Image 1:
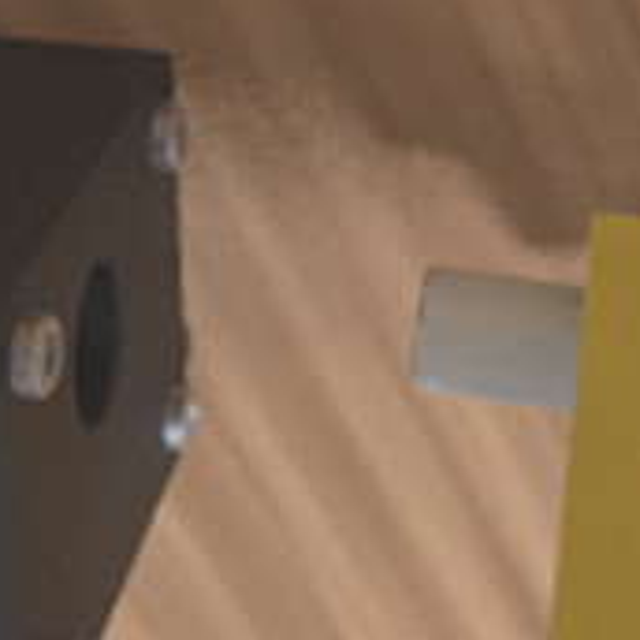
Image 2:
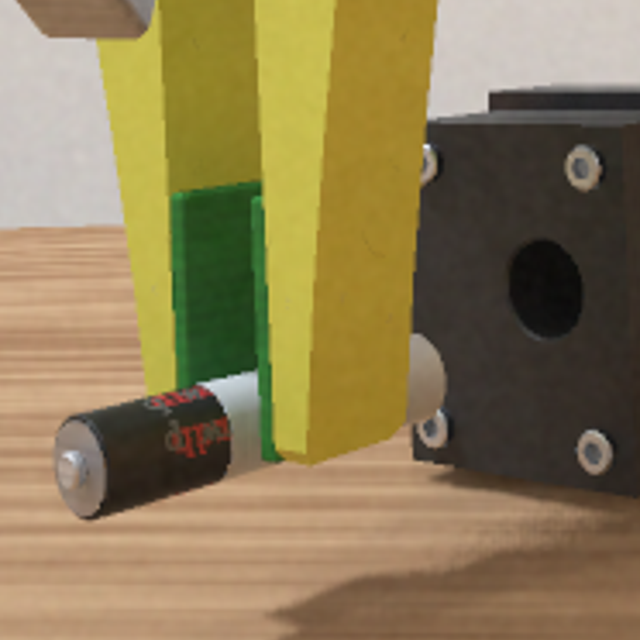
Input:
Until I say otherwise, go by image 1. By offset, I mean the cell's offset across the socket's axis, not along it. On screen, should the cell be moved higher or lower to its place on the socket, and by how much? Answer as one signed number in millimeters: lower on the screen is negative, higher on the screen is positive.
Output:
-3 mm
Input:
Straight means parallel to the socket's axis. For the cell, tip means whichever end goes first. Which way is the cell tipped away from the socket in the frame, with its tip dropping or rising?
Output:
rising
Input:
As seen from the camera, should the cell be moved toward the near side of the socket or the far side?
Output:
near
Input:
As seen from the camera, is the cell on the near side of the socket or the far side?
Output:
far
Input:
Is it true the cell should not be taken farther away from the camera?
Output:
Yes
